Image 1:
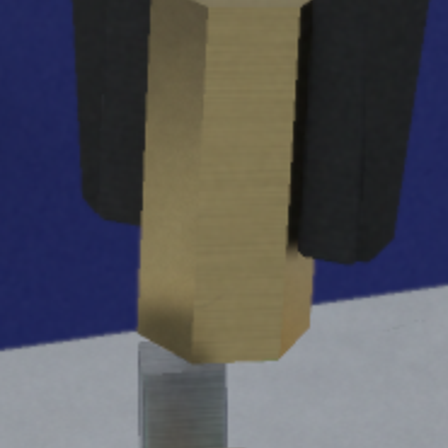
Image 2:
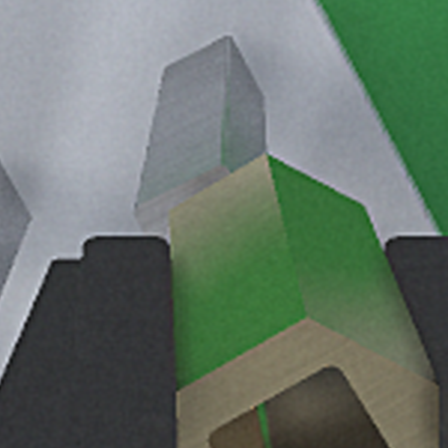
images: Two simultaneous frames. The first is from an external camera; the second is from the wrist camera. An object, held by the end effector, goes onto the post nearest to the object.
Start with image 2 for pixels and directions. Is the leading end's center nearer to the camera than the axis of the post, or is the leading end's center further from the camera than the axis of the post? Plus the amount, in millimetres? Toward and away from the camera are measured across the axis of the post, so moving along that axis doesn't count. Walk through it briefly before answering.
Image 2: leading end at (267, 260), post at (202, 231)
Image 1: leading end at (224, 332), post at (181, 355)
Let g be the gap along the axis, d the offset away from image 2's camera, and s the offset to the right in image 2
s ≈ 5.8 mm
In image 2 it looks 2.0 mm out along the axis: 0.3 g + 0.95 d - 0.06 s = 2.0
In image 1 it looks 2.4 mm out along the axis: 0.92 g - 0.36 d - 0.16 s = 2.4
Solving: g = 4.1 mm, d = 1.2 mm
Answer: further, 1.2 mm

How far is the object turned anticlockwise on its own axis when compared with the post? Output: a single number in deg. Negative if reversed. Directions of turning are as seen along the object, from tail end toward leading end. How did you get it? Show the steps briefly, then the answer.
Across its leading end, its midline runs from (177, 312) to (358, 207)
Matched to the post, that would run from (174, 307) to (360, 212)
So it's rolled about 3° anticlockwise
Answer: +3

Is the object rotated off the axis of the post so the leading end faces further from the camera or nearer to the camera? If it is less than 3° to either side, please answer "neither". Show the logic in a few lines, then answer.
Leading end at (267, 260)
30 mm back along its center line: (294, 393)
If it were straight, that would be at (272, 394)
The difference has a component of 1.0 px nearer to the camera
At about 13.21 px/mm, that's 1.0 / 13.21 = 0.1 mm
Its tail end leans asin(0.1 / 30) = 0° that way
Answer: neither

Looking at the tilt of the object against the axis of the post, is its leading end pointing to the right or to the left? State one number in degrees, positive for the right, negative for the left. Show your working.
Leading end at (267, 260)
30 mm back along its center line: (294, 393)
If it were straight, that would be at (272, 394)
The difference has a component of 22.3 px to the right
At about 14.18 px/mm, that's 22.3 / 14.18 = 1.6 mm
Its tail end leans asin(1.6 / 30) = 3° that way, so its leading end points to the left
Answer: -3
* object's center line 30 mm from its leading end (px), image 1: (237, 80)
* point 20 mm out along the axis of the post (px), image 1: (180, 190)
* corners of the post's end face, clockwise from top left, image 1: (137, 341), (219, 337), (227, 369), (142, 374)
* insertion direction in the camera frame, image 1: [-0.04, 0.96, 0.26]
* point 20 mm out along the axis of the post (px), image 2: (196, 308)
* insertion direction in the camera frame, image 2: [0.05, -0.24, 0.97]
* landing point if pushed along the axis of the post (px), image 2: (266, 245)
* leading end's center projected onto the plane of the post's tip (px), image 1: (224, 366)
